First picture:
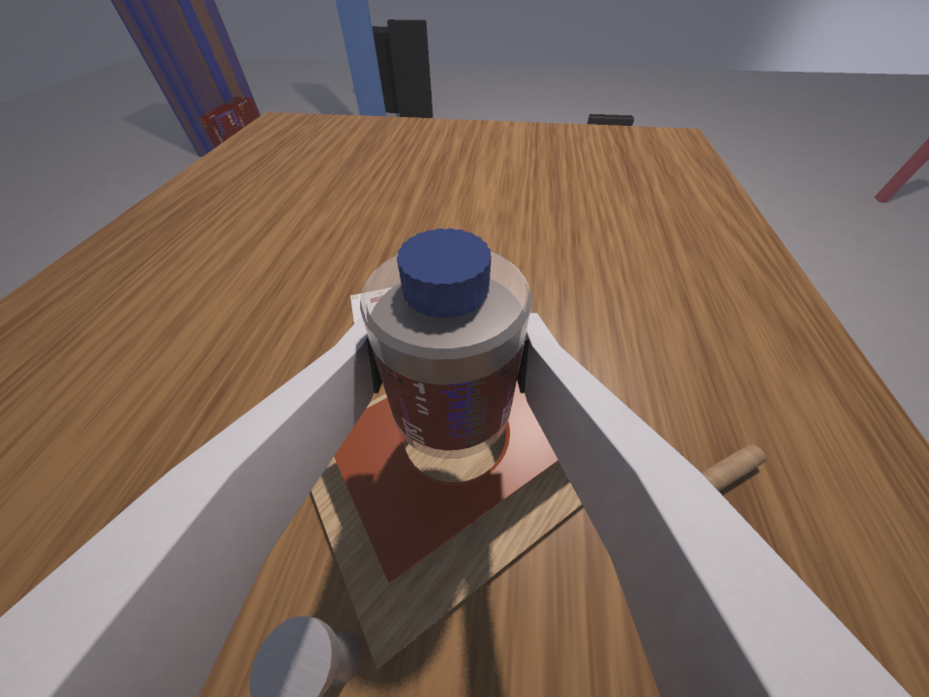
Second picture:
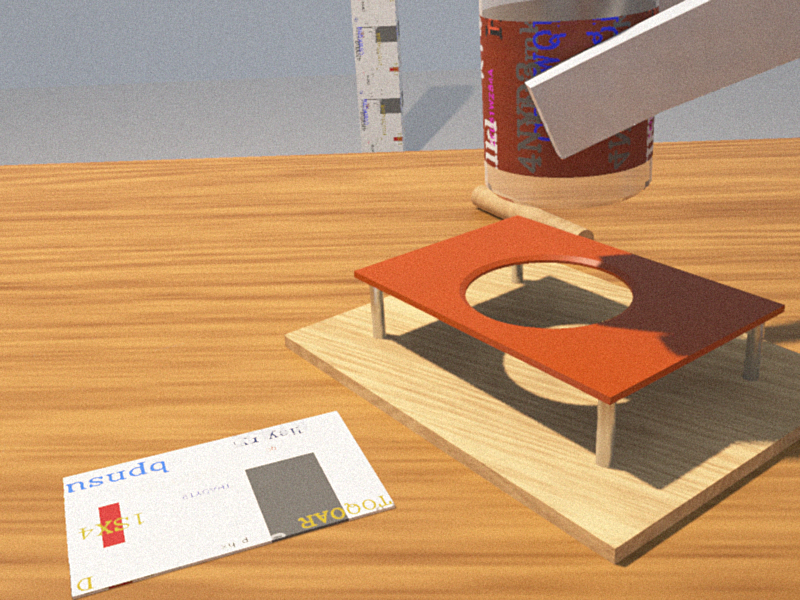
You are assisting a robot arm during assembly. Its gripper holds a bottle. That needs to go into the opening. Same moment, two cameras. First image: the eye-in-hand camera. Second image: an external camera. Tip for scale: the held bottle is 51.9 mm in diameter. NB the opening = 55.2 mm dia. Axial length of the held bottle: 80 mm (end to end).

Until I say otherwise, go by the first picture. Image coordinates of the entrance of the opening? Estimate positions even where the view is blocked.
(454, 429)
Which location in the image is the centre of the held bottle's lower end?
(452, 404)
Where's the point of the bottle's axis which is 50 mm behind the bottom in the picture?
(448, 327)
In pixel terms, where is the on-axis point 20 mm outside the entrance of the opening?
(453, 410)
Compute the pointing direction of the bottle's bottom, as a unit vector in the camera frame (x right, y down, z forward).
[0.00, 0.64, 0.77]
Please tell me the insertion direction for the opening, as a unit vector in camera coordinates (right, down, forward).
[0.01, 0.63, 0.77]
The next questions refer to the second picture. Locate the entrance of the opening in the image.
(547, 288)
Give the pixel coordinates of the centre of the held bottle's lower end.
(567, 184)
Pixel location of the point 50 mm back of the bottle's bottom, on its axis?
(567, 22)
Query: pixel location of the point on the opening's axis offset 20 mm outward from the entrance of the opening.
(548, 232)
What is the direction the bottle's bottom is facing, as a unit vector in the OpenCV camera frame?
[0.07, 0.91, 0.40]
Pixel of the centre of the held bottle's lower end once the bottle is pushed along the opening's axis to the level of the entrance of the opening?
(564, 286)
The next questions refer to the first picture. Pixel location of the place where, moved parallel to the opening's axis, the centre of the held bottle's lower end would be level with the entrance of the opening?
(454, 439)
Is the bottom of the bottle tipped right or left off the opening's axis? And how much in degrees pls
left, 1 degree
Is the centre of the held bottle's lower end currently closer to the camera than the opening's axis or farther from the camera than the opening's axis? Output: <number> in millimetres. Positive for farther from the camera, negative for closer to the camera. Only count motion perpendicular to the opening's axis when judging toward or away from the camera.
-6
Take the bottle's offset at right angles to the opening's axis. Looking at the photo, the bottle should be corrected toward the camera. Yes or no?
No
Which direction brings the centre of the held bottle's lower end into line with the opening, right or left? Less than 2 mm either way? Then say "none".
none
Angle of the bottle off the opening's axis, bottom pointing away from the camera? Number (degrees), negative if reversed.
-1
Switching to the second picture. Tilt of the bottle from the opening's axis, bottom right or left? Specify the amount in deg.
right, 1 degree
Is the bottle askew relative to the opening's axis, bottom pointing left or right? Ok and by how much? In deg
right, 1 degree
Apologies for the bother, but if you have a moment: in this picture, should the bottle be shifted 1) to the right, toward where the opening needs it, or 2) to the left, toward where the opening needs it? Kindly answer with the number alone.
2
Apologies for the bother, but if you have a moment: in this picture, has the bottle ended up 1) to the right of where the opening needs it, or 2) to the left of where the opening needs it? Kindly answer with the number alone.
1
